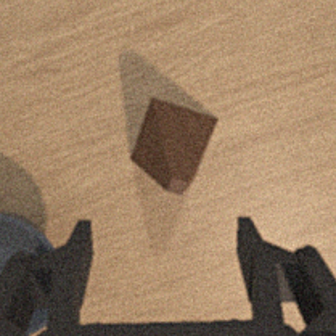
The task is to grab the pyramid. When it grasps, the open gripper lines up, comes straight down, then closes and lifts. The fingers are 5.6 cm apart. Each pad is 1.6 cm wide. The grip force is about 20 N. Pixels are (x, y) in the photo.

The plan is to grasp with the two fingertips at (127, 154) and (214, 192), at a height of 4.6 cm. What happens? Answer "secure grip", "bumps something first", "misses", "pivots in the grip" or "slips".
secure grip
